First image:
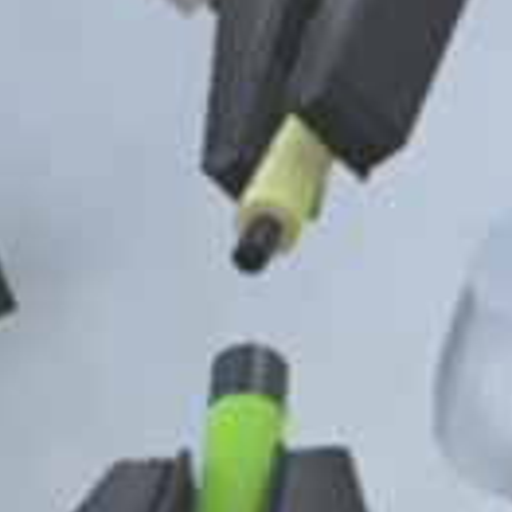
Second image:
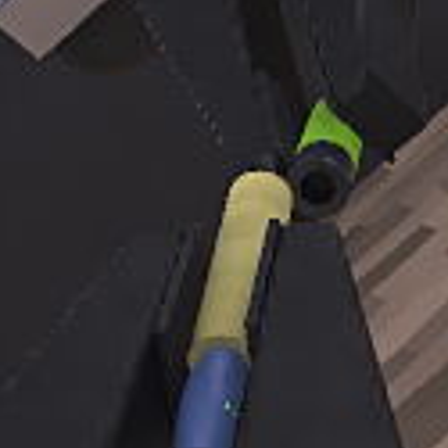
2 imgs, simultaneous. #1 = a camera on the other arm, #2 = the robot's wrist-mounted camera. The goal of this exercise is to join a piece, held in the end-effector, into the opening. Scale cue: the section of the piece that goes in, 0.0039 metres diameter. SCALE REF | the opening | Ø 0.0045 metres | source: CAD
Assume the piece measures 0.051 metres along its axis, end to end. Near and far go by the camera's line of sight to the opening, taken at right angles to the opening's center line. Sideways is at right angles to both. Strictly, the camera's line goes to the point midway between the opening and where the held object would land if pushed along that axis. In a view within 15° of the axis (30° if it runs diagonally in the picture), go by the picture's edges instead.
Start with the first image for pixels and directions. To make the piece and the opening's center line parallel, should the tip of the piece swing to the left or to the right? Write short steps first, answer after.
Tip at x=248, y=260
20 mm back along its center line: x=295, y=170
If it were straight, that would be at x=260, y=142
The difference has a component of 37.9 px to the right
At about 8.99 px/mm, that's 37.9 / 8.99 = 4.2 mm
Its rear end leans asin(4.2 / 20) = 12° that way, so its tip points to the left
Answer: right

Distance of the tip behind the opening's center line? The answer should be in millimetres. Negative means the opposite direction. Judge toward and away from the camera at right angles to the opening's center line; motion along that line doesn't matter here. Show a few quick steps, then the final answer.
The first image: tip at x=248, y=260, opening at x=251, y=367
The second image: tip at x=268, y=167, opening at x=317, y=188
Let g be the gap along the axis, d the offset away from the first image's camera, and s the offset to the right in the first image
s ≈ -1.3 mm
In the first image it looks 11.0 mm out along the axis: 0.71 g - 0.71 d = 11.0
In the second image it looks -6.2 mm across the axis (right is positive): 0.95 d - 0.31 s = -6.2
Solving: g = 8.5 mm, d = -7.0 mm
Answer: -7.0

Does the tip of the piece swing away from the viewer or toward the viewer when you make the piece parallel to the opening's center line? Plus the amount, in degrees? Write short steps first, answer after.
Tip at x=248, y=260
20 mm back along its center line: x=295, y=170
If it were straight, that would be at x=260, y=142
The difference has a component of 20.4 px away from the viewer
At about 7.01 px/mm, that's 20.4 / 7.01 = 2.9 mm
Its rear end leans asin(2.9 / 20) = 8° that way, so its tip points toward the viewer
Answer: away, 8 degrees

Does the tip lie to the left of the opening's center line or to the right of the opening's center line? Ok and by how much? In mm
left, 1.3 mm
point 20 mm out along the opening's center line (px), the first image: x=263, y=240
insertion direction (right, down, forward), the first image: [0.04, 0.66, -0.75]
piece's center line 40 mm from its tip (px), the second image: x=218, y=387
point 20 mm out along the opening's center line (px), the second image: x=300, y=242
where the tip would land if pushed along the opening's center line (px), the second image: x=276, y=147
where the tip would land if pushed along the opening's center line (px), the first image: x=242, y=317
